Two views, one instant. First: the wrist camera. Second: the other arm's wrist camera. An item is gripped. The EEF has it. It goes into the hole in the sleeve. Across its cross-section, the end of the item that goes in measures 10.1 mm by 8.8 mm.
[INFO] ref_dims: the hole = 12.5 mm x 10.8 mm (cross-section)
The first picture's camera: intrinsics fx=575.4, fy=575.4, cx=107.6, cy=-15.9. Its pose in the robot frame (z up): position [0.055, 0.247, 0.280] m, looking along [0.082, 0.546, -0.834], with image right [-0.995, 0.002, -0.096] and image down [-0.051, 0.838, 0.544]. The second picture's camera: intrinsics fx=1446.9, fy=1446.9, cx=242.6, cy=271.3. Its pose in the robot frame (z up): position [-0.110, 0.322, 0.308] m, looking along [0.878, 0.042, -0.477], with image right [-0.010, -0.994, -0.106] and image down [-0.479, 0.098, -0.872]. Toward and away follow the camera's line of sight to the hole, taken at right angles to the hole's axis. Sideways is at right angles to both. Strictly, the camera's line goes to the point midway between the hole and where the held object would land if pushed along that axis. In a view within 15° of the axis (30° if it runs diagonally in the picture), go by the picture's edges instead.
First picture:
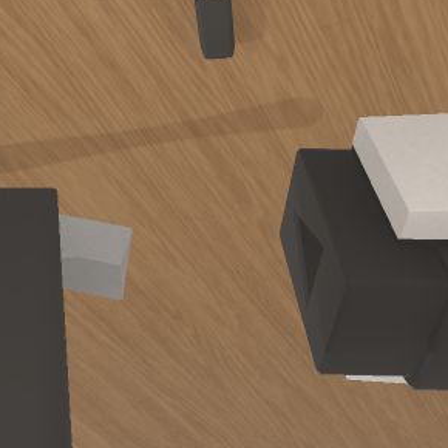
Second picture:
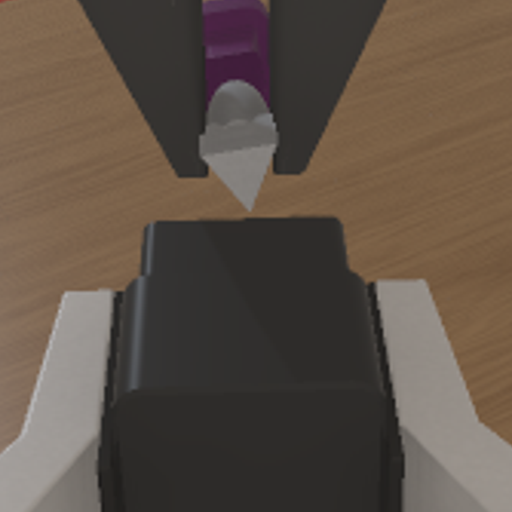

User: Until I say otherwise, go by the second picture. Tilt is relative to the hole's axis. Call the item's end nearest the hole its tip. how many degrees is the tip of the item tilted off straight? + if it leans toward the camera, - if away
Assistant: +12°
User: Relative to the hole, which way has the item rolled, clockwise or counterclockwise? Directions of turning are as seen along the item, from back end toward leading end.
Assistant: Clockwise
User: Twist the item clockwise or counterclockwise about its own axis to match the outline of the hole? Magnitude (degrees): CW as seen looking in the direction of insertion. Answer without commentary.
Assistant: Counterclockwise, 8 deg
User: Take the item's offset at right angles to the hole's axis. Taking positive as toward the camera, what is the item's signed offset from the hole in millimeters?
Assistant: +2.5 mm
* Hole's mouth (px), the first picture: (306, 254)
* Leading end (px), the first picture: (125, 264)
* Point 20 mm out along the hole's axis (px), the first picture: (173, 251)
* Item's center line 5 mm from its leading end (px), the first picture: (92, 257)
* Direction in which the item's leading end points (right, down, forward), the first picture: [0.97, 0.10, -0.21]
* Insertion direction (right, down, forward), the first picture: [1.00, 0.01, -0.02]
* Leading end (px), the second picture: (242, 170)
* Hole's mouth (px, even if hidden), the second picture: (245, 308)
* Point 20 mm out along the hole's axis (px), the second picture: (242, 217)
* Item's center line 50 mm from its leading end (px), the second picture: (235, 79)
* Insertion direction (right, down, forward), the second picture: [0.02, 0.54, -0.84]
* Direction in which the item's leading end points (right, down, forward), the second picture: [0.02, 0.36, -0.93]
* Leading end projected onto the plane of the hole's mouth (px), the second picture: (246, 289)
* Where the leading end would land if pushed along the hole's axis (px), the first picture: (311, 268)
